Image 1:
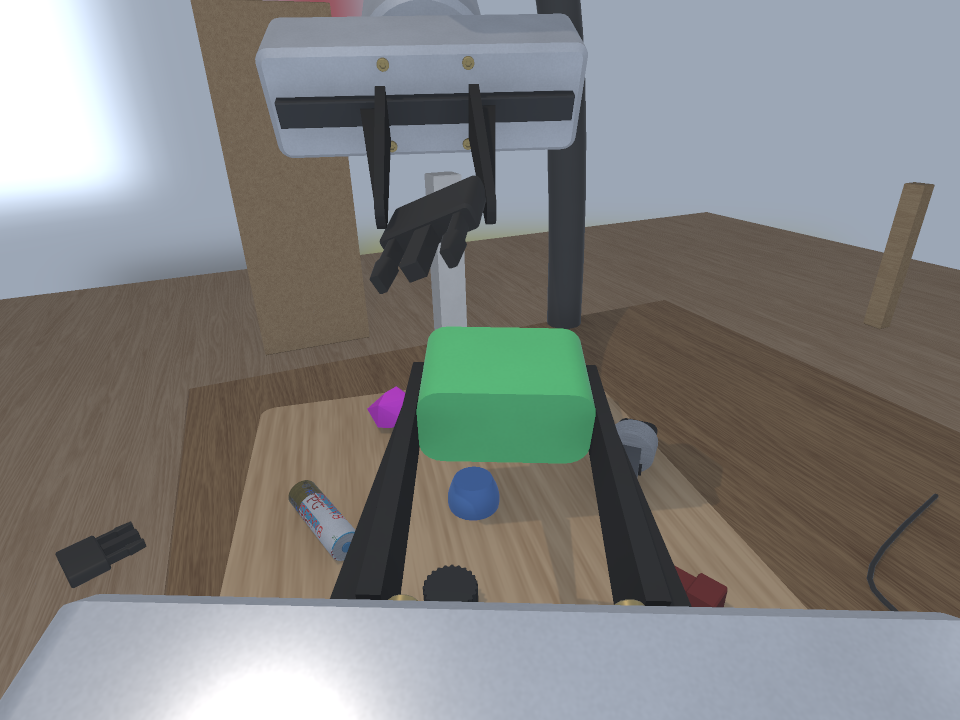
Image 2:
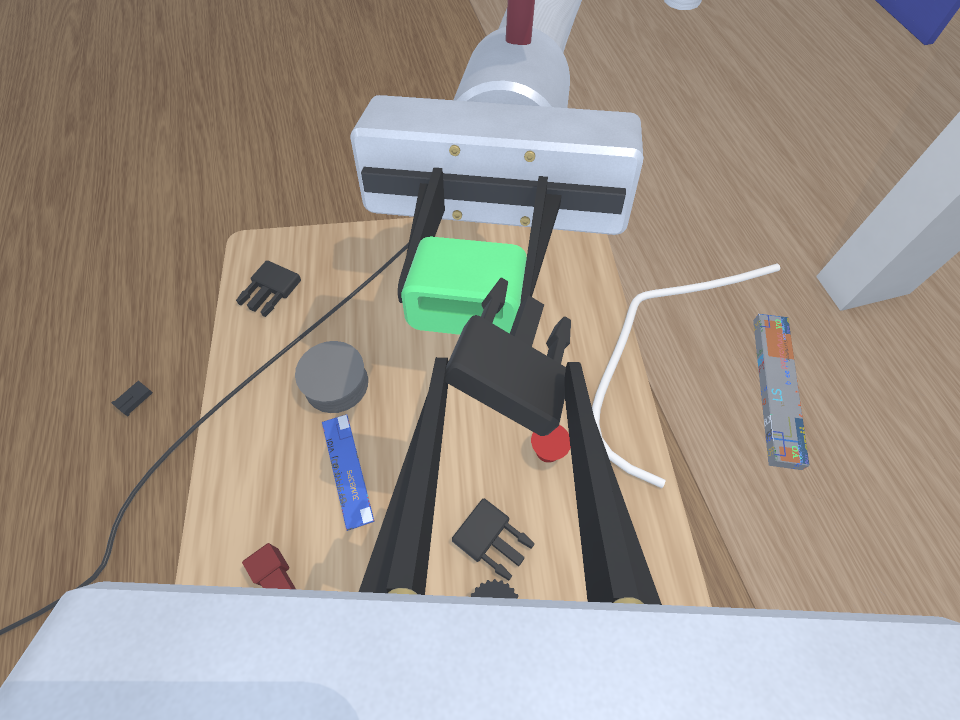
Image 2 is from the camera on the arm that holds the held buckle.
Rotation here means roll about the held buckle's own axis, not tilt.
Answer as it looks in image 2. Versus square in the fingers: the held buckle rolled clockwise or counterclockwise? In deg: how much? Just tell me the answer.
27° clockwise
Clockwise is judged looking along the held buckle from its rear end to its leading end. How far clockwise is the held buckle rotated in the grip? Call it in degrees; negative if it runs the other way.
27
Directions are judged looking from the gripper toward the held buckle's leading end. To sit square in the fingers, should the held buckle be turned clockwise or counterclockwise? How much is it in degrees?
27° counterclockwise
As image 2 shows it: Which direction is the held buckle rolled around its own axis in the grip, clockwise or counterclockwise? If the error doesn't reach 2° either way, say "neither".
Clockwise
